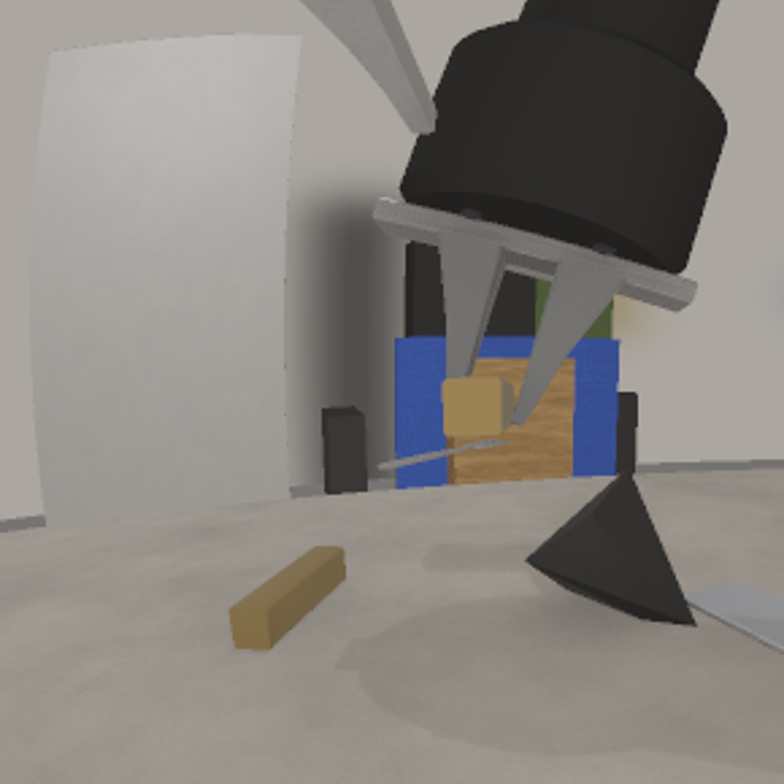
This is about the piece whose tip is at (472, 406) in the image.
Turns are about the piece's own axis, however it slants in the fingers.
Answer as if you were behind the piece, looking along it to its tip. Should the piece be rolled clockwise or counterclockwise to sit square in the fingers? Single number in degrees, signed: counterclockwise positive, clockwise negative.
16

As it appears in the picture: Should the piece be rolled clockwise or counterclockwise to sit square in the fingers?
clockwise
